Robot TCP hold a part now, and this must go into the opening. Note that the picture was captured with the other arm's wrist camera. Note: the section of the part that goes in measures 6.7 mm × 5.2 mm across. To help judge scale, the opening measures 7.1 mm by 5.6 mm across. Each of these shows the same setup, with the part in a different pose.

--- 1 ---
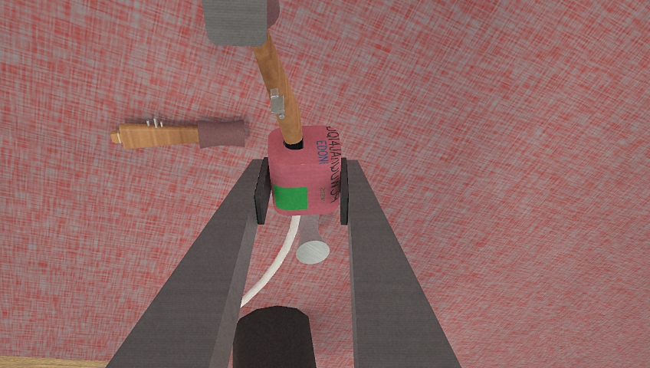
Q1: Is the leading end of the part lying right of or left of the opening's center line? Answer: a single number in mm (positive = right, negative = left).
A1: 0.4
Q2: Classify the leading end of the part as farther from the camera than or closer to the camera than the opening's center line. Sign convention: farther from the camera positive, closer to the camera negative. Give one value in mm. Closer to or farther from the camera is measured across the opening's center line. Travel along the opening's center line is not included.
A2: 1.3
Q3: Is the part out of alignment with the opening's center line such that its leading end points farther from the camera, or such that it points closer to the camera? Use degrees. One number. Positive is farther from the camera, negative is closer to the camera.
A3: 14
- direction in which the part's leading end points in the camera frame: [0.17, 0.52, 0.84]

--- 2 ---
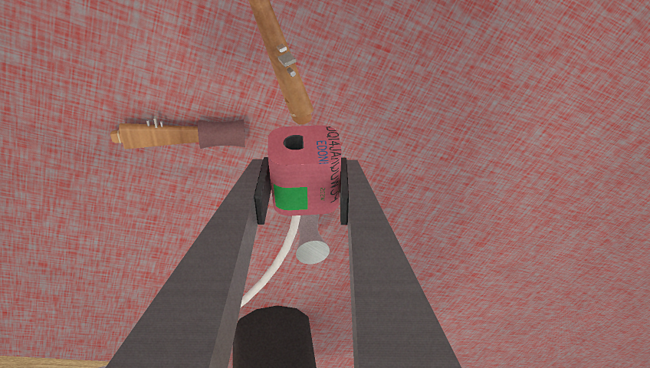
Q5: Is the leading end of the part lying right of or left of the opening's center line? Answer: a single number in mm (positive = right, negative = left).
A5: 2.9
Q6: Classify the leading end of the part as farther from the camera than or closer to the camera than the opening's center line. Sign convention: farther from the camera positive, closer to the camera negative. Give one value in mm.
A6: 1.8
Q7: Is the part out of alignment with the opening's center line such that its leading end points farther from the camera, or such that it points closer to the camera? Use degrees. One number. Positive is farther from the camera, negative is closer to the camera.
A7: -2
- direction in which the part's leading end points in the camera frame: [0.28, 0.70, 0.66]

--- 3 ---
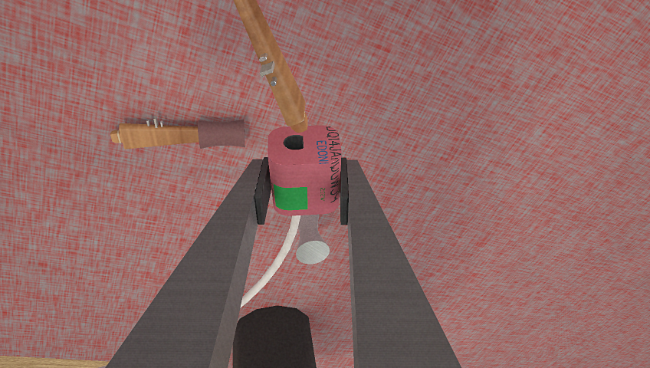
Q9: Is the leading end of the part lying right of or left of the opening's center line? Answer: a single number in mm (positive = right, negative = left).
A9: 2.4
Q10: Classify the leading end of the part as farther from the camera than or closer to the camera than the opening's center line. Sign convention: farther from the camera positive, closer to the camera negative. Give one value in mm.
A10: 0.1
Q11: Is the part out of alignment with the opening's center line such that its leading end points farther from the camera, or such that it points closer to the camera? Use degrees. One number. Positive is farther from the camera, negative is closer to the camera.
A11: -8
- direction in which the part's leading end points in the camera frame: [0.35, 0.75, 0.57]

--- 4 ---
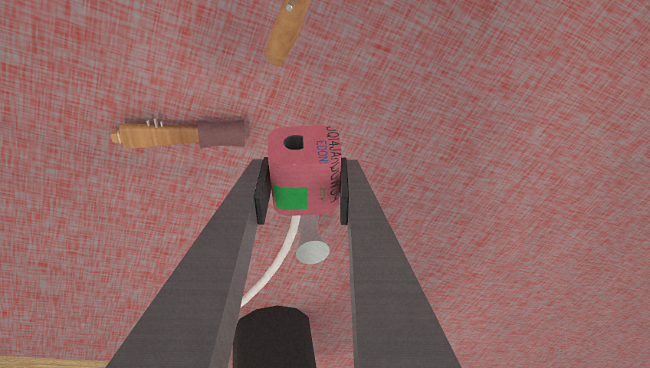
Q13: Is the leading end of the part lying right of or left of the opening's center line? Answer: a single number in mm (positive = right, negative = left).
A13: -4.0
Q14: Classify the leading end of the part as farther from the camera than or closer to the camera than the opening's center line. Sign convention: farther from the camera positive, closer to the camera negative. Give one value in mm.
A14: -0.8
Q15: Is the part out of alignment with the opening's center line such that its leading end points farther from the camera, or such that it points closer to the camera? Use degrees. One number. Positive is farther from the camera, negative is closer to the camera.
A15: 9
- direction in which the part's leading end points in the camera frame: [-0.36, 0.60, 0.72]
